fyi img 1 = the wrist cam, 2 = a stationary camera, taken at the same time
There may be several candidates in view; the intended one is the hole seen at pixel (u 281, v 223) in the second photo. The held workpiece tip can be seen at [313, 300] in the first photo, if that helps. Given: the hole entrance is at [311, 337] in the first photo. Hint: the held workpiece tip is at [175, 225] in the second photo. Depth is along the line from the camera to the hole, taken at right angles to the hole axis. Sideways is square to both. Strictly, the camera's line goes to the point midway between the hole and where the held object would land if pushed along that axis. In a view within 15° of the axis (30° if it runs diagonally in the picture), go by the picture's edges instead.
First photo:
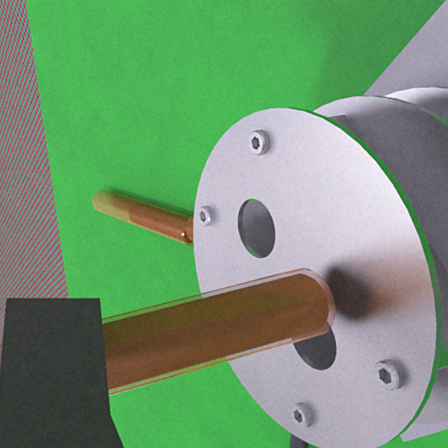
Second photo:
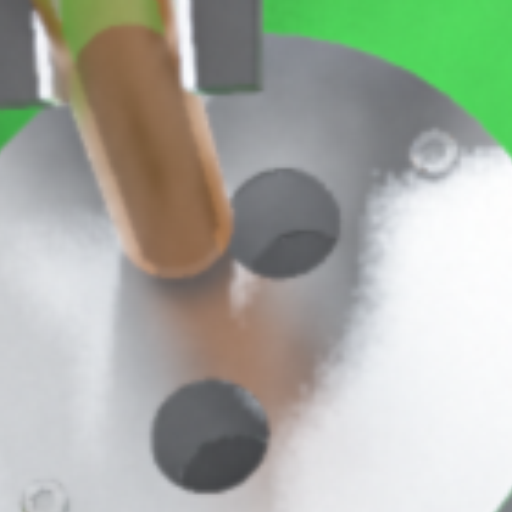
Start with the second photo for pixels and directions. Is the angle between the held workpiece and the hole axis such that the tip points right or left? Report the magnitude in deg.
2 degrees left

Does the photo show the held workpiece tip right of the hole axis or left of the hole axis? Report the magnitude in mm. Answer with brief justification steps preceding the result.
Tip at [175, 225], hole at [281, 223]
Gap along the axis ≈ 4.4 mm
Pushed straight in, it lands at [180, 236]
Its miss has a component of 98.9 px left
Scale that way ≈ 7.54 px/mm
Offset = 98.9 / 7.54 = 13.1 mm
Answer: 13.1 mm left

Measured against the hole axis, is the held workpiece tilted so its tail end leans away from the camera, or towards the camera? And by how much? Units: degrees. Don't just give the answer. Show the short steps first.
Tip at [175, 225]
50 mm back along its center line: [132, 89]
If it were straight, that would be at [112, 81]
The difference has a component of 14.3 px towards the camera
At about 7.7 px/mm, that's 14.3 / 7.7 = 1.9 mm
Its tail end leans asin(1.9 / 50) = 2° that way, so its tip points away from the camera
Answer: 2 degrees towards

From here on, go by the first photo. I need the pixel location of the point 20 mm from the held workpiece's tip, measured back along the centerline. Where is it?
[234, 321]

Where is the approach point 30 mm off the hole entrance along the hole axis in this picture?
[202, 368]

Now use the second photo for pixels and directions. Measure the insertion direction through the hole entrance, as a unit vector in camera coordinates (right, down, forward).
[0.03, 0.30, 0.95]

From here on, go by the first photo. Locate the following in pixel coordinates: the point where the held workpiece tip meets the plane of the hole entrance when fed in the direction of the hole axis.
[329, 295]

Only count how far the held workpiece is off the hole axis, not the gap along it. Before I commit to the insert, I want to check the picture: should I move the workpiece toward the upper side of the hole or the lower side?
Move it toward the lower side in the picture.

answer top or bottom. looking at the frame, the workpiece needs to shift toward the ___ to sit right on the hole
bottom
